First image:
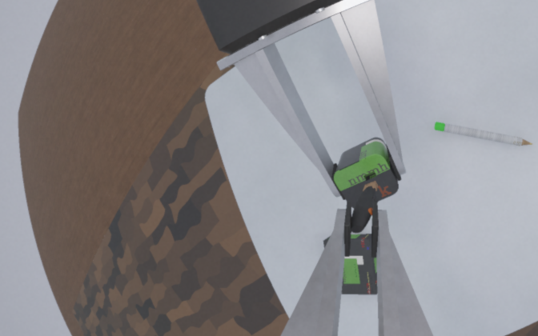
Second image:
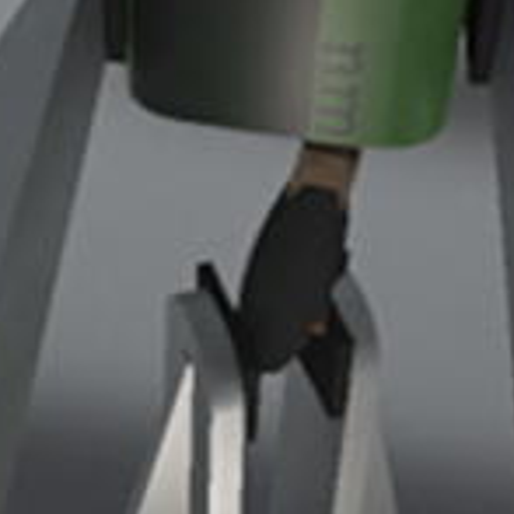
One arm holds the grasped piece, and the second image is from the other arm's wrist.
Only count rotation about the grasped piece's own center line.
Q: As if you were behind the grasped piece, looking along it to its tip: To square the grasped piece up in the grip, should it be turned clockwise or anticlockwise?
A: Clockwise
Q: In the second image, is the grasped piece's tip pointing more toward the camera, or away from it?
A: Toward
